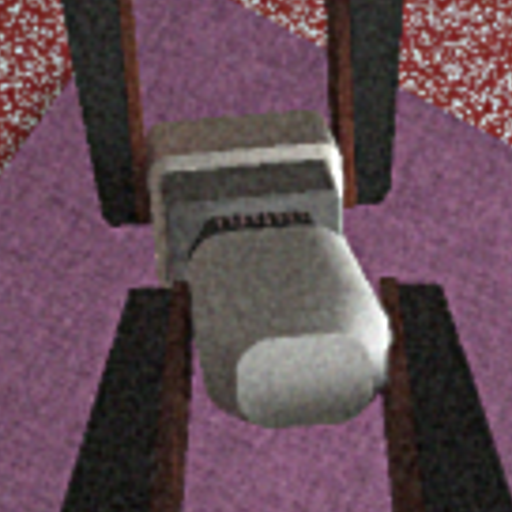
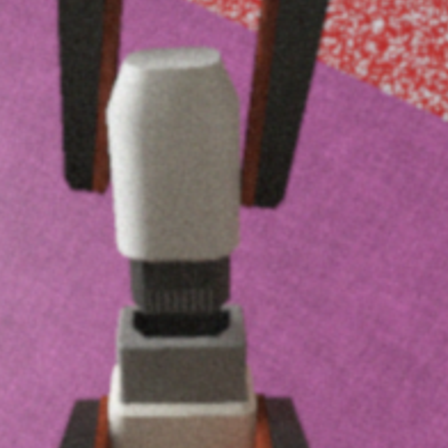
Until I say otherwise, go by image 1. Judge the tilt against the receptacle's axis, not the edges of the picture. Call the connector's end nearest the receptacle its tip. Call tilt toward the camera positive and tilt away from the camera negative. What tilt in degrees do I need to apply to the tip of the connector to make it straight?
+6°
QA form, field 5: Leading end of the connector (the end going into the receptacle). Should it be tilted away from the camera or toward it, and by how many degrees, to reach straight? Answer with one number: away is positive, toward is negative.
-6°
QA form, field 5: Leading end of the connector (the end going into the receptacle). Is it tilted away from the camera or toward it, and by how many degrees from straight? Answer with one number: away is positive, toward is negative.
6°
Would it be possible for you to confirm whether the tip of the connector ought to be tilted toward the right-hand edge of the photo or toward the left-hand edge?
It ought to be tilted toward the right-hand edge.
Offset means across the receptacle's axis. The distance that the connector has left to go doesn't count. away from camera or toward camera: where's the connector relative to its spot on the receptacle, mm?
toward camera, 2.8 mm
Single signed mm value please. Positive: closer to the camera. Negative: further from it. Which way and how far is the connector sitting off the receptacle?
2.8
